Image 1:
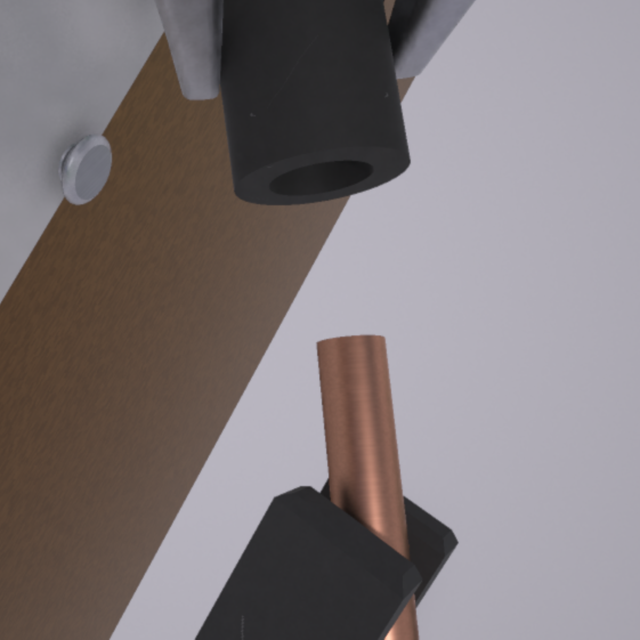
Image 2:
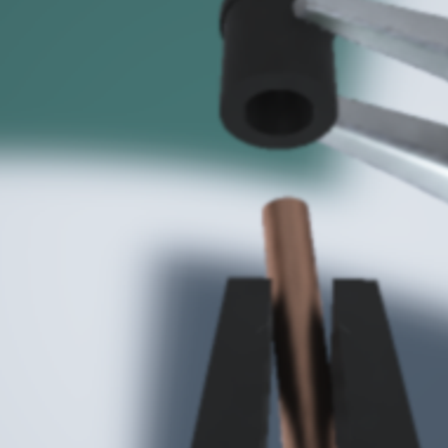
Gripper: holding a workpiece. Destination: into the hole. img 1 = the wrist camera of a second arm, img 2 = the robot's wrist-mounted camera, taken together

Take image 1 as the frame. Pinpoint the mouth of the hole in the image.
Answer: [320, 179]
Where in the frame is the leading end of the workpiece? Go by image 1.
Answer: [350, 340]
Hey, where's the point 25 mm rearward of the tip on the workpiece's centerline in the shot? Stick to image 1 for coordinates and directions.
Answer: [367, 503]
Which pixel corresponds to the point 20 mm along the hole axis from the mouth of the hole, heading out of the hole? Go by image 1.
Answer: [338, 296]
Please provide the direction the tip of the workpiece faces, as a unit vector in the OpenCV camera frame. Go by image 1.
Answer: [-0.05, -0.98, 0.21]
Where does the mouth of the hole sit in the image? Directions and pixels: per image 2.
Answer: [278, 113]
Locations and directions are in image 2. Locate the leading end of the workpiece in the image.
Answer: [285, 211]
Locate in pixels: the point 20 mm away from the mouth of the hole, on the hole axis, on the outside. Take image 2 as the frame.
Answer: [279, 180]
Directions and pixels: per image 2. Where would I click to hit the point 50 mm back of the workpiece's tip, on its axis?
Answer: [309, 429]
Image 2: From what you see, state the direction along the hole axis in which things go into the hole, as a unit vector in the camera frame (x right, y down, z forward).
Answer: [-0.01, -0.87, 0.49]
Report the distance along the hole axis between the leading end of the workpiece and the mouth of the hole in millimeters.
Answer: 27 mm
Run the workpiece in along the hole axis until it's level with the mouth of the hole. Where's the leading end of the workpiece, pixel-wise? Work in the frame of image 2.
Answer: [284, 116]
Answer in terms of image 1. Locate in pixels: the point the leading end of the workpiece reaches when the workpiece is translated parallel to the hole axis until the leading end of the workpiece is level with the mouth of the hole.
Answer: [325, 175]
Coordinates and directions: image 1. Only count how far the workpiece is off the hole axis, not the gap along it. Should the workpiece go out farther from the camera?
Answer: Yes
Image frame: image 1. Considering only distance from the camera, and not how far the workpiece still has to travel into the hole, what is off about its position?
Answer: It is too close to the camera
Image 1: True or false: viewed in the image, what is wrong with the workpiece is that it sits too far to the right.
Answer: True
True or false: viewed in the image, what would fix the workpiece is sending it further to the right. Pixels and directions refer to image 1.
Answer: False
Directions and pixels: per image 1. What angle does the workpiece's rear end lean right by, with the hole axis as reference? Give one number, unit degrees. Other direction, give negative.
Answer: -3
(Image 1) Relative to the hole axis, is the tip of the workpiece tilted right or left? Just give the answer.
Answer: right
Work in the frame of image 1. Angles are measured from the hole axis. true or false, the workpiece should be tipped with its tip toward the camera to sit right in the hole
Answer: true
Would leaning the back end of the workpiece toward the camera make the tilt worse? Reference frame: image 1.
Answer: Yes
